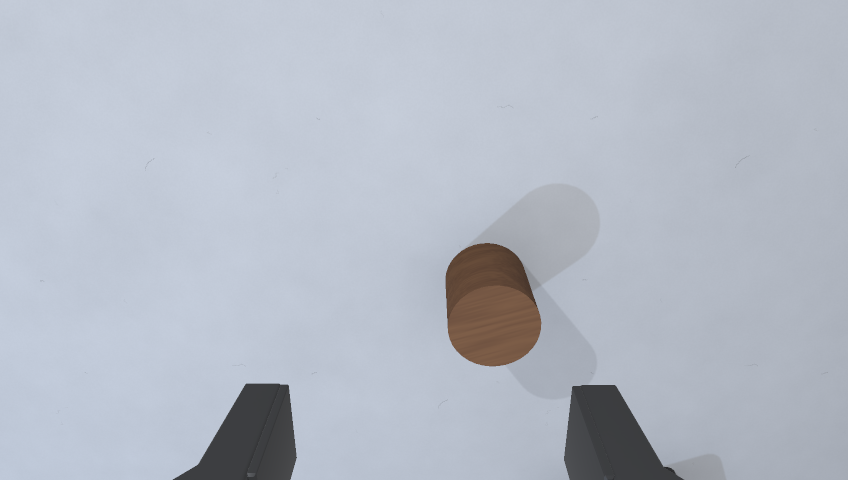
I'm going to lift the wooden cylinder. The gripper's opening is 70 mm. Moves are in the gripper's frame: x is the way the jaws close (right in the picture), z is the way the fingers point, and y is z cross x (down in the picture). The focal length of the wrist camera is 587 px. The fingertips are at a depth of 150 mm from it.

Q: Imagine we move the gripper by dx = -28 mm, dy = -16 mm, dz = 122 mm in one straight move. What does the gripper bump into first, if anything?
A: Nothing

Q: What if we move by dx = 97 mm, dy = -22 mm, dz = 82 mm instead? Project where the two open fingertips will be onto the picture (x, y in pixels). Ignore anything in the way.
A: (598, 225) and (789, 225)

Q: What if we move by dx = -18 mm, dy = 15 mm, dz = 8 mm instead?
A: (238, 445) and (490, 447)
